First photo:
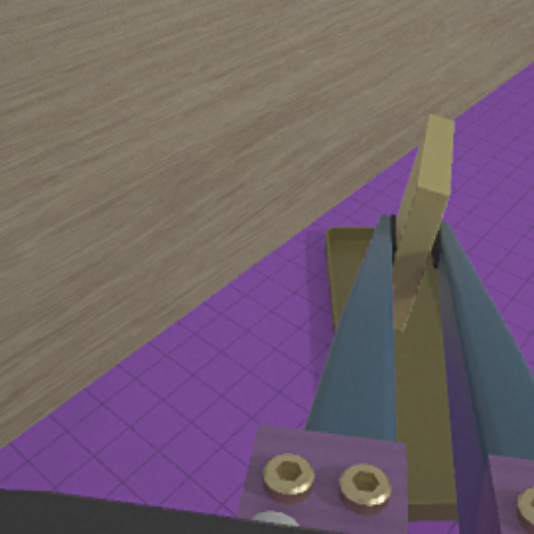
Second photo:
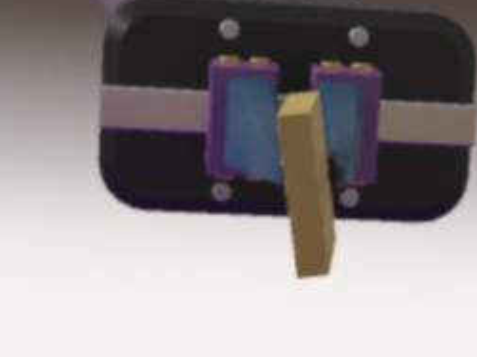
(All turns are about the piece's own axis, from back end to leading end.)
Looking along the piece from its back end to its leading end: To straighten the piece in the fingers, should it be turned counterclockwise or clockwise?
Counterclockwise

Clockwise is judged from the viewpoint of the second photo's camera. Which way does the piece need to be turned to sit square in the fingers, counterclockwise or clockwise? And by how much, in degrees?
Clockwise, 9.9°

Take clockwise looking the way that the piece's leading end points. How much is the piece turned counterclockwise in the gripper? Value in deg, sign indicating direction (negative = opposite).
-9.9

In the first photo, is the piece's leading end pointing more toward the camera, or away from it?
Away
